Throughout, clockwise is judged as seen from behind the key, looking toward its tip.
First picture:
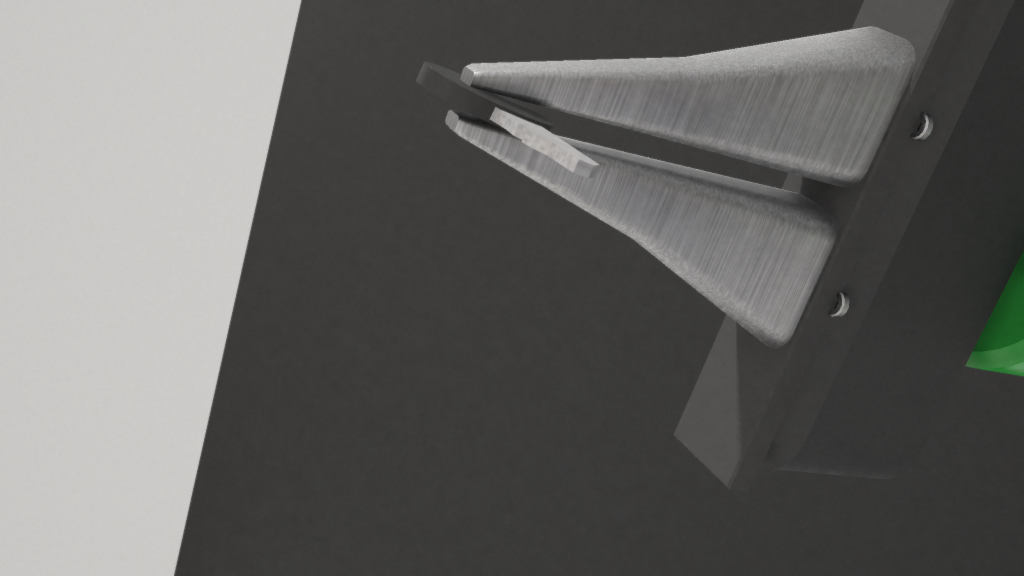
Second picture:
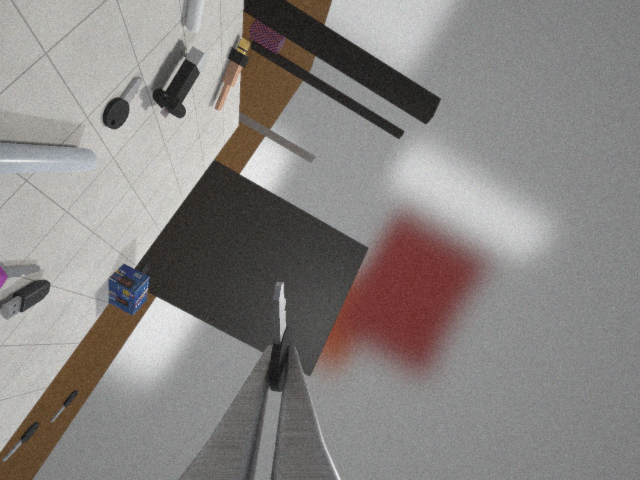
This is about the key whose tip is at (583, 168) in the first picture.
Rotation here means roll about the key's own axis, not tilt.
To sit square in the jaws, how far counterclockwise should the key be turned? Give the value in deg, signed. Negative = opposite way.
-7
